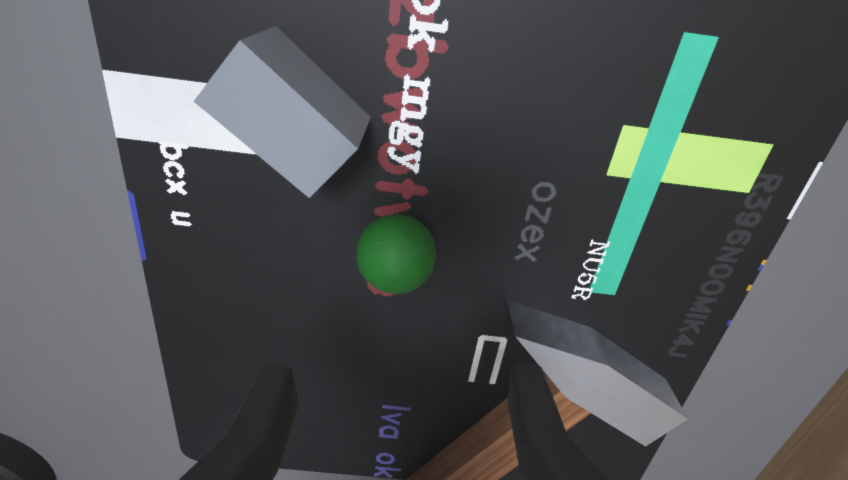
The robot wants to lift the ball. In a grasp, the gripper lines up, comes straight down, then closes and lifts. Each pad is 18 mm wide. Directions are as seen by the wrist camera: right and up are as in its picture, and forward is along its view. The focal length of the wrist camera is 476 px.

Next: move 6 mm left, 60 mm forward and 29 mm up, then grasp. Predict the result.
The fingers miss it, and close on air.

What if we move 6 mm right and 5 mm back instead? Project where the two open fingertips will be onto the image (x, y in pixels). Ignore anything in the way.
(312, 392) and (534, 392)

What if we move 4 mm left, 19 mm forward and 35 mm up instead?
(298, 267) and (486, 266)

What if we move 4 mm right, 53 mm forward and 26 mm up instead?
(340, 284) and (496, 283)

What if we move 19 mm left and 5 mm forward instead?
(239, 382) and (444, 381)

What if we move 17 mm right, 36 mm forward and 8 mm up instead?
(366, 337) and (538, 337)

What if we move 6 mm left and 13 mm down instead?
(275, 430) and (488, 430)
